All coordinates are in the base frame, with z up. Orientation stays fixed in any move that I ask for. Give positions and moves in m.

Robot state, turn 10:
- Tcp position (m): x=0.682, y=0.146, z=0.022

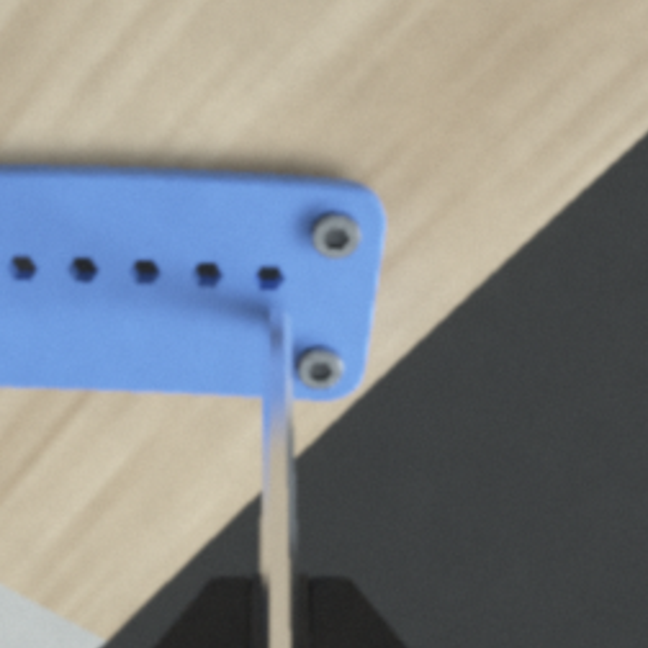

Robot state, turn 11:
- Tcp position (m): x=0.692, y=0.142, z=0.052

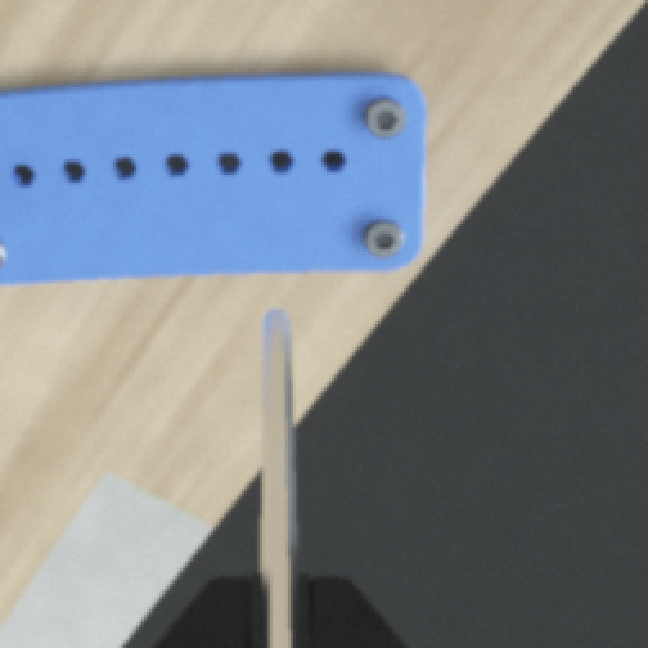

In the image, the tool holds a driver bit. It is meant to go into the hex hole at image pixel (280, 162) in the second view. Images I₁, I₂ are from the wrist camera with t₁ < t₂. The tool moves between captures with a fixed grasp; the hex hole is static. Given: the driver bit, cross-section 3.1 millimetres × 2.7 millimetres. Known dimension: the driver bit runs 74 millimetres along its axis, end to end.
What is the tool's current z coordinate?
0.052 m
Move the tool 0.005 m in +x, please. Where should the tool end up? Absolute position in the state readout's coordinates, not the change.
x=0.697, y=0.142, z=0.052
